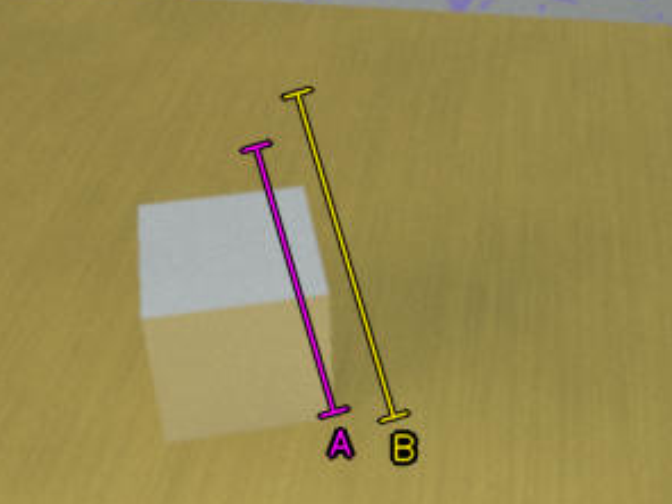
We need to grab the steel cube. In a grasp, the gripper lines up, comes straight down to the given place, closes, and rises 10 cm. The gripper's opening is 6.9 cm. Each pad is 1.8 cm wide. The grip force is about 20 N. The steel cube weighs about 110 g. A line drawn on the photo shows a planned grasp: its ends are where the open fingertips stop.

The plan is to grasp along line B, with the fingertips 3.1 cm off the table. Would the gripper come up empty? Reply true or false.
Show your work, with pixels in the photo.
Open fingertips: (297, 93) and (393, 417)
Way in: clear.
Between the pads: nothing. They close 0.6 cm short of it.
Answer: true
